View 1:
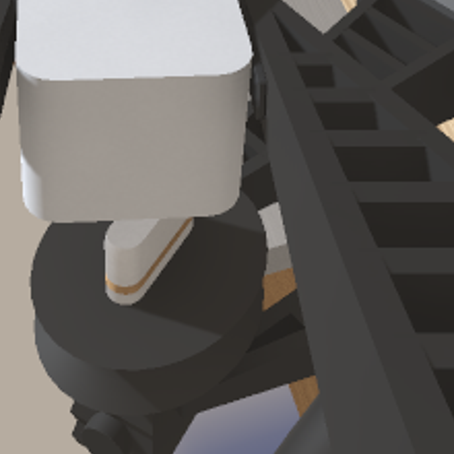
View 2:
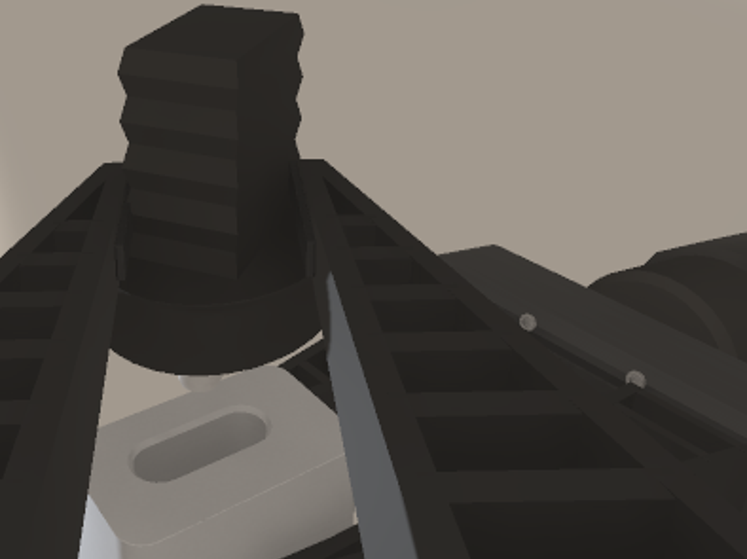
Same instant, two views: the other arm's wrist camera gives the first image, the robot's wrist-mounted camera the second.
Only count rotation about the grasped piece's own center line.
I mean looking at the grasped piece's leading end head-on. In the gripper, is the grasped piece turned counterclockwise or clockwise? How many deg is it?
counterclockwise, 23.2°
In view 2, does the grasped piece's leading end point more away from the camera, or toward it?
away
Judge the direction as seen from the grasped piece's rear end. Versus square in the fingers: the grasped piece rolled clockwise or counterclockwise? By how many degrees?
clockwise, 23.2°
